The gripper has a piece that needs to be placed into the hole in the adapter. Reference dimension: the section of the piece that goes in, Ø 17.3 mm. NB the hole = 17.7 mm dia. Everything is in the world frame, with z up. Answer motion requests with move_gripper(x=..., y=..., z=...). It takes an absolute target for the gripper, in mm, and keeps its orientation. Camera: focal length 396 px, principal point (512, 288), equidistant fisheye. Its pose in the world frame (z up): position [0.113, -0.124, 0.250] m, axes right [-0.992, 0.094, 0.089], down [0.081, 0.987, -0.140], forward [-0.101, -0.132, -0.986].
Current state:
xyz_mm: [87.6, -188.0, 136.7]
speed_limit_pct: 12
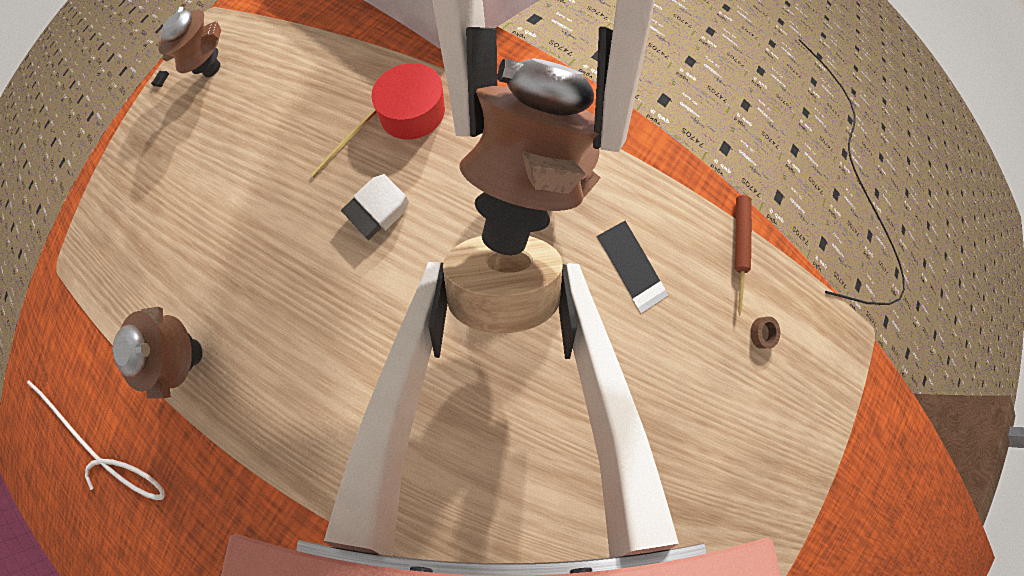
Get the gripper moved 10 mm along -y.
move_gripper(x=87.6, y=-198.0, z=136.7)

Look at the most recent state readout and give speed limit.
12%

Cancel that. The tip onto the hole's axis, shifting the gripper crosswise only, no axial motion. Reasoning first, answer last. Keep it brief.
Now at [87.6, -188.0, 136.7]
Move by [-2.7, -3.3, -3.5]
x: 87.6 - 2.7 = 84.9
y: -188.0 - 3.3 = -191.3
z: 136.7 - 3.5 = 133.2
Answer: move_gripper(x=84.9, y=-191.3, z=133.2)
